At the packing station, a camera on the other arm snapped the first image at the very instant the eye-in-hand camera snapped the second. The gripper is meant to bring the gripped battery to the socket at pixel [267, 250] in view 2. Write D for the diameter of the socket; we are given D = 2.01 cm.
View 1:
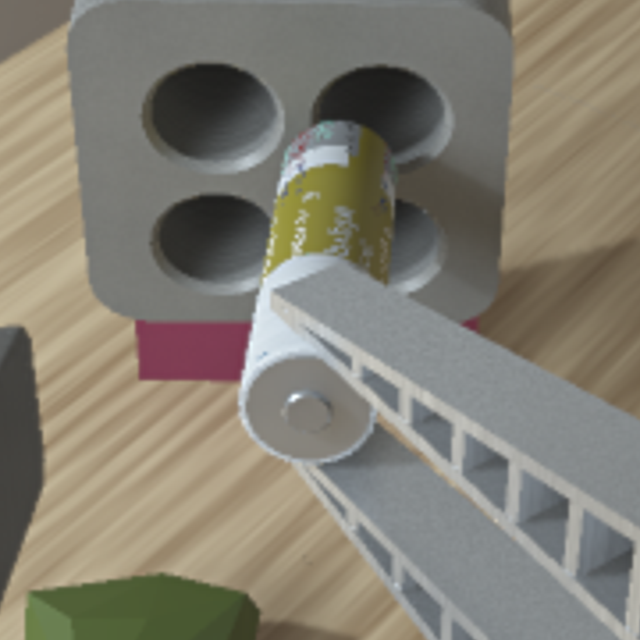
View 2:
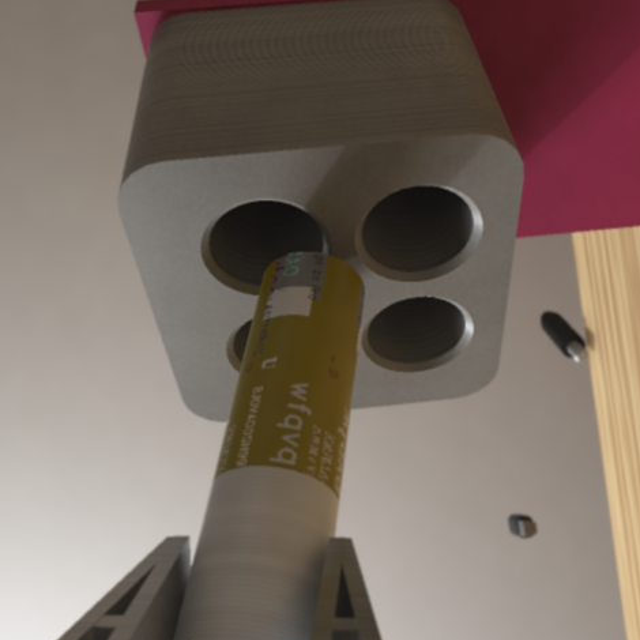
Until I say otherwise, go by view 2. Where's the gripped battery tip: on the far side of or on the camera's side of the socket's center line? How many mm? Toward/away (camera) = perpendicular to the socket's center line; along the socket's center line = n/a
Far side, 6.0 mm
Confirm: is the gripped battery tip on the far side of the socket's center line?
Yes
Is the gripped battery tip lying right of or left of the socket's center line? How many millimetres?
Right, 8.0 mm
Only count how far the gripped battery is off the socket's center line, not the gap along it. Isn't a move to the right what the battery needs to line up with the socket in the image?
No
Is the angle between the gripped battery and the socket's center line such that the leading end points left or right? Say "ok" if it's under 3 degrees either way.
Right
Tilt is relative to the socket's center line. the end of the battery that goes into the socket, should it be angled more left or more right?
left
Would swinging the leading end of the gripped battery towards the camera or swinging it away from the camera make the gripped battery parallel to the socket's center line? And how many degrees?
Away, 3 degrees
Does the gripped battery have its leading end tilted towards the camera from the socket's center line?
Yes
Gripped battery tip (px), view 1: [340, 171]
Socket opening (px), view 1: [381, 121]
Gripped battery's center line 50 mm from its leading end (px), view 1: [316, 345]
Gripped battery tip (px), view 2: [314, 286]
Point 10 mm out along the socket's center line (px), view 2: [267, 290]
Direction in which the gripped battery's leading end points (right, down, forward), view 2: [0.09, -0.73, 0.67]
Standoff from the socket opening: 3.4 mm
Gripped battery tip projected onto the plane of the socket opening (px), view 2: [313, 273]
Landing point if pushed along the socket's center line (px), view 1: [340, 157]
